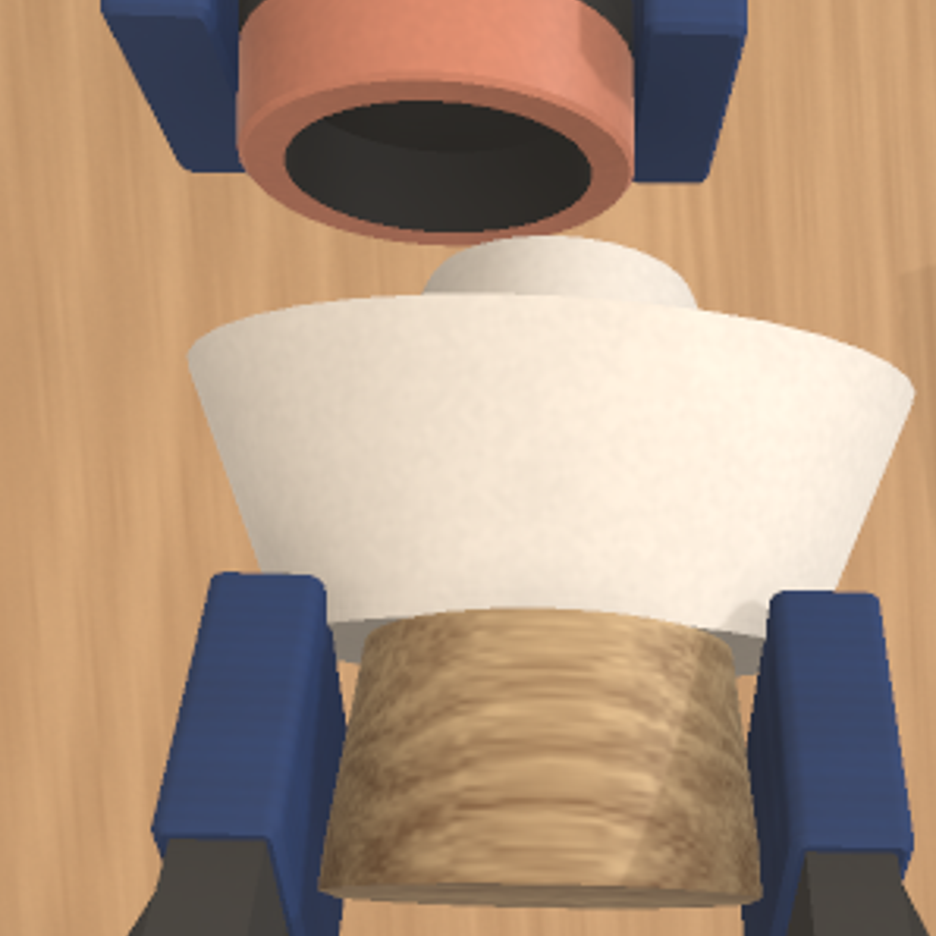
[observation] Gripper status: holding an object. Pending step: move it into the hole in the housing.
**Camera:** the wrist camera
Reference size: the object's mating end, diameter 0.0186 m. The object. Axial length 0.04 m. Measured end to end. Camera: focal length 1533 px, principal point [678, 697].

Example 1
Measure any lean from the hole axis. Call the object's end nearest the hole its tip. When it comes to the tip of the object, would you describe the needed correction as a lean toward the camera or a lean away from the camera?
Toward
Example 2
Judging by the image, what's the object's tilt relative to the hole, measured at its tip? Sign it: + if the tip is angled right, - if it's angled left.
2°
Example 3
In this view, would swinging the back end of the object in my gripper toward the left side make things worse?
Yes
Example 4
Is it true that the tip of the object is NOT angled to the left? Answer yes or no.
yes
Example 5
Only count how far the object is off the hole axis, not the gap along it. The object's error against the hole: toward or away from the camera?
Toward
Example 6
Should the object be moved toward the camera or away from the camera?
away from the camera
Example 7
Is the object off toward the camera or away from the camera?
toward the camera
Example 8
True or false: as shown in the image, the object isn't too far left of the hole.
True
